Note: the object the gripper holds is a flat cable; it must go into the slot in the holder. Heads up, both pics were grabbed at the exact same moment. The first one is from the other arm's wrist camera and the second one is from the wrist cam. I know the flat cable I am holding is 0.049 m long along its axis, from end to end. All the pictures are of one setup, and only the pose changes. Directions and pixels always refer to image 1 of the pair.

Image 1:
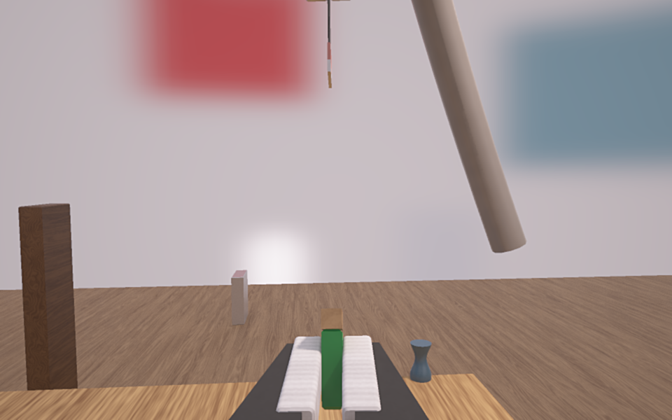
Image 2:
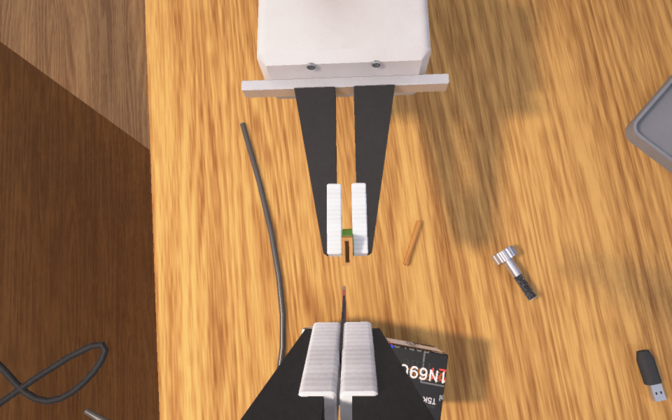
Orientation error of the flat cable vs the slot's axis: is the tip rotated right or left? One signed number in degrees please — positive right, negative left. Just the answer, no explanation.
0.0
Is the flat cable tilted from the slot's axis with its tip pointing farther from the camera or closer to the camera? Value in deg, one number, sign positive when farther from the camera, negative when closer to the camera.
0.0
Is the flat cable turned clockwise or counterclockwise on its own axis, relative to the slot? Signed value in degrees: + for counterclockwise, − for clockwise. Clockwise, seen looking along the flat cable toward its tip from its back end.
0.0
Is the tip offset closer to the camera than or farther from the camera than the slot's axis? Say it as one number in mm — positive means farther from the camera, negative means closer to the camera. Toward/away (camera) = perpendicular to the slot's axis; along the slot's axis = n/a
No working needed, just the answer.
0.0
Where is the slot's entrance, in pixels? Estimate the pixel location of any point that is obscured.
(332, 310)
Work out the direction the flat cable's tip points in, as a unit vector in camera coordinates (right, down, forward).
[0.01, 0.96, -0.28]
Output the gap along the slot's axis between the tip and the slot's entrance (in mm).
69.7 mm

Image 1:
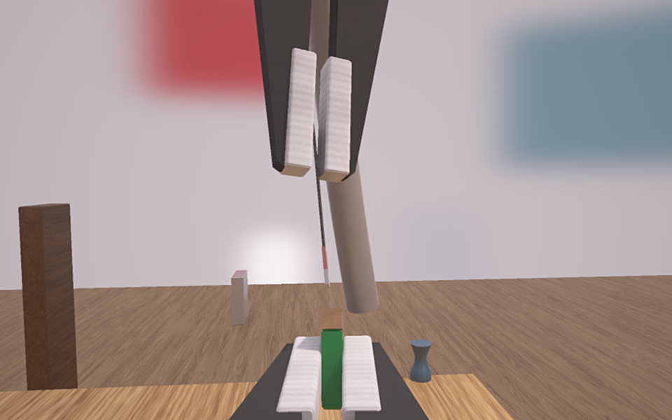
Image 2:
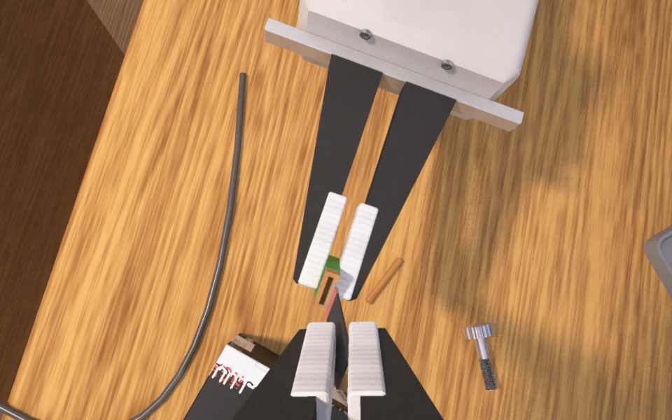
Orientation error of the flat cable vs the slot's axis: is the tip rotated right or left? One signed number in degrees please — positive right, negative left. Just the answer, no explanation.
+4.7
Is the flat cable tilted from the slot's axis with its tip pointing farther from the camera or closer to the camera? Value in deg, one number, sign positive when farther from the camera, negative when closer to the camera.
-0.3
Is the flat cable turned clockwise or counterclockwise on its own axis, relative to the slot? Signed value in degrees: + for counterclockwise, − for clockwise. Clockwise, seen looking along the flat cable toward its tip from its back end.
-0.3
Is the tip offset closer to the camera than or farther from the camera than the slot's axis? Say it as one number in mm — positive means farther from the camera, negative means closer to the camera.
-1.0
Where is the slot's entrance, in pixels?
(332, 310)
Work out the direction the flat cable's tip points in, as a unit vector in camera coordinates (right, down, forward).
[0.10, 0.96, -0.28]
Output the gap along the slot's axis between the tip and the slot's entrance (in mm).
6.3 mm

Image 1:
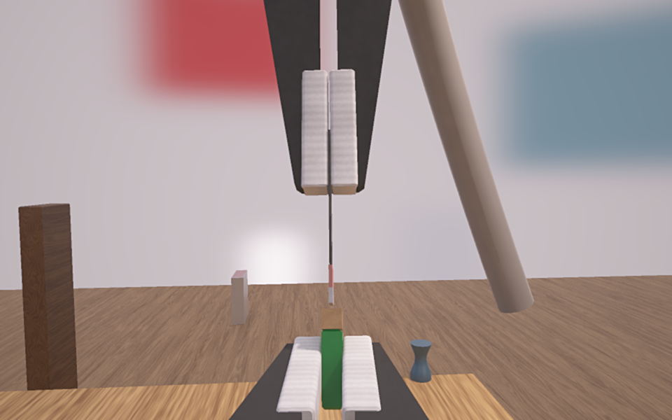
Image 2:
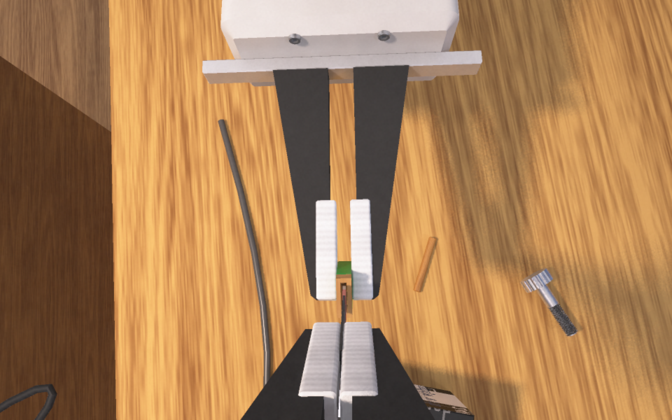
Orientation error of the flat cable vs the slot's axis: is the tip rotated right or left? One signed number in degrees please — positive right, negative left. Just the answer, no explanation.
0.0
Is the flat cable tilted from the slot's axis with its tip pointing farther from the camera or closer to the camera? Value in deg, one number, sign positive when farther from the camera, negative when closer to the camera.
0.0
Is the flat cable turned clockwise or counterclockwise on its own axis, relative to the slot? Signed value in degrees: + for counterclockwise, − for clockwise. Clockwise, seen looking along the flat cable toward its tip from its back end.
0.0
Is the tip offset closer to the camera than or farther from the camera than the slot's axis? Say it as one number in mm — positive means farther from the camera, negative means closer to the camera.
0.0
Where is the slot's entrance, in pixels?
(332, 310)
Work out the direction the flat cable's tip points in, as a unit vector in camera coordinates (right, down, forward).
[0.01, 0.96, -0.28]
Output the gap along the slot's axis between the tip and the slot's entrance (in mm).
1.6 mm

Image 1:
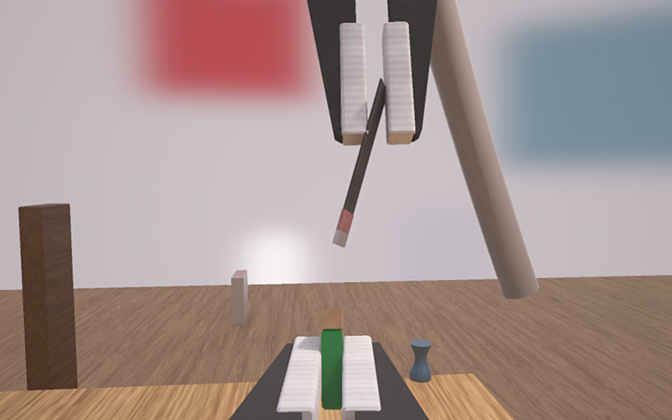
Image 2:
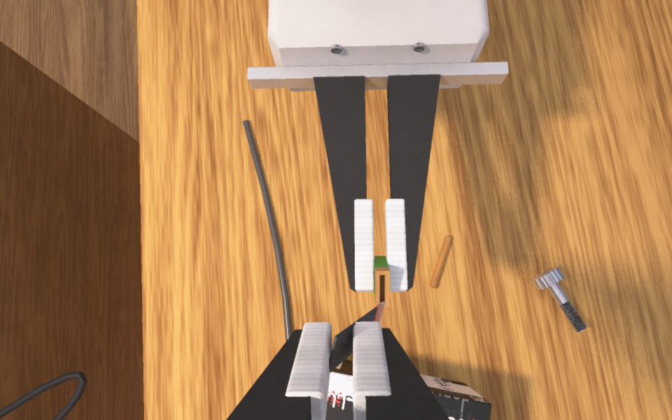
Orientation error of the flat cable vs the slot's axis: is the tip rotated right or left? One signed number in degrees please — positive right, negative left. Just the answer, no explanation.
-16.7
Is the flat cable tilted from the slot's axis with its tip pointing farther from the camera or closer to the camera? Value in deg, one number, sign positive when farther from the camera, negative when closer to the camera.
+9.9
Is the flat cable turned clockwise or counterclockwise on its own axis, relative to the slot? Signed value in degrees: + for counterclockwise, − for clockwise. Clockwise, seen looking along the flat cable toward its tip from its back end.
-14.2
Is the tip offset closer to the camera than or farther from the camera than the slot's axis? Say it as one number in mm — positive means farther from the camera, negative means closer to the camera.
+3.3
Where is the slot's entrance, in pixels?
(332, 310)
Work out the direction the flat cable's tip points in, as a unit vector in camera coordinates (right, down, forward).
[-0.27, 0.96, -0.10]
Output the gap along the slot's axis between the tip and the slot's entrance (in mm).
18.4 mm

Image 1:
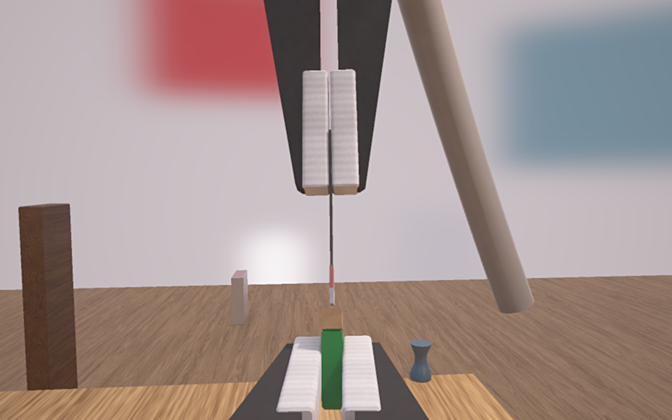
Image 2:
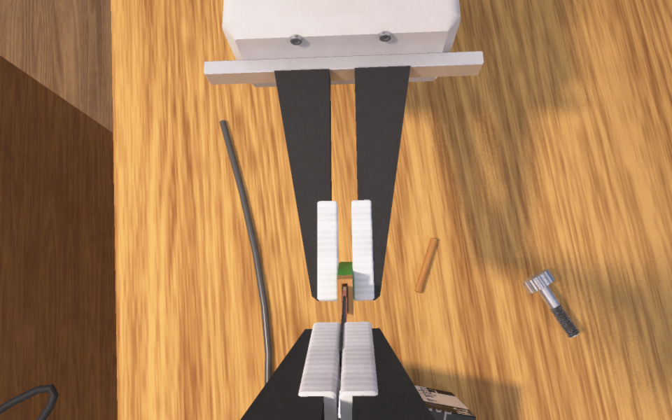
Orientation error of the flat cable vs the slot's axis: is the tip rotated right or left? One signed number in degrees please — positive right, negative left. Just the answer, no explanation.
0.0
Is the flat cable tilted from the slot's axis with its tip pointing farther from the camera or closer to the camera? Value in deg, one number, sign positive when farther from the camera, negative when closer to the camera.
+0.3
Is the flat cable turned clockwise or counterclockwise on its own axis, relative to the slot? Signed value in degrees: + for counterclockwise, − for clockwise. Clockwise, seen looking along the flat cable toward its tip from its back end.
0.0
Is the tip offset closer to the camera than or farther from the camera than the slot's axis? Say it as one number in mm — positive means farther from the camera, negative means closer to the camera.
0.0
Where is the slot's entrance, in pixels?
(332, 310)
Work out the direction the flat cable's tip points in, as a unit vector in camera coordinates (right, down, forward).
[0.01, 0.96, -0.27]
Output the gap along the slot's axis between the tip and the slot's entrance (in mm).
1.5 mm

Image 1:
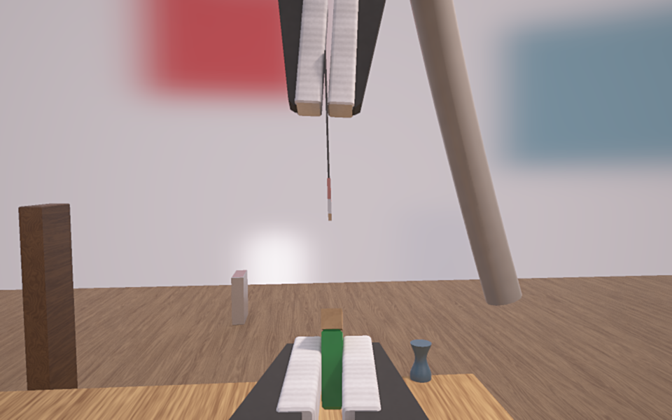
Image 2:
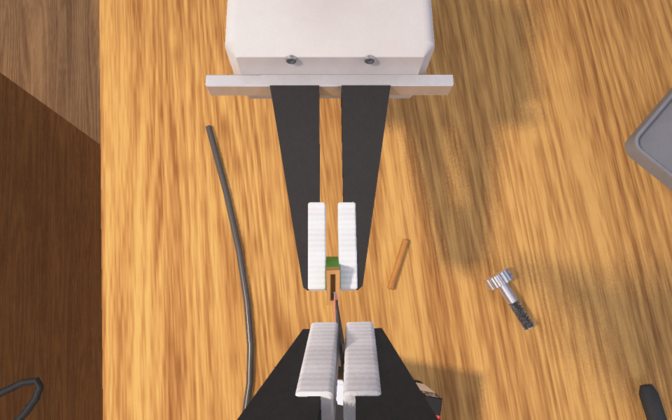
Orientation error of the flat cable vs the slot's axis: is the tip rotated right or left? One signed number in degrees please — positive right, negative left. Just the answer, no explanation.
+1.0
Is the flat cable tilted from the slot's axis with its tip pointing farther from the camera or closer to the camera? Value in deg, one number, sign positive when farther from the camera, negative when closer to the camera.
+3.2
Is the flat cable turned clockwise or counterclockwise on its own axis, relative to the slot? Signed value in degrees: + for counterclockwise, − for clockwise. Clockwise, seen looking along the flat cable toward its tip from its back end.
+1.4
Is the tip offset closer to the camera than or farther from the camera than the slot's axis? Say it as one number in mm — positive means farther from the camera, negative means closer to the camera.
-1.4
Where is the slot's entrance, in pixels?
(332, 310)
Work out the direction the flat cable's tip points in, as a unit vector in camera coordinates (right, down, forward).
[0.03, 0.97, -0.22]
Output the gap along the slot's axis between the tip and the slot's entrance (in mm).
25.5 mm
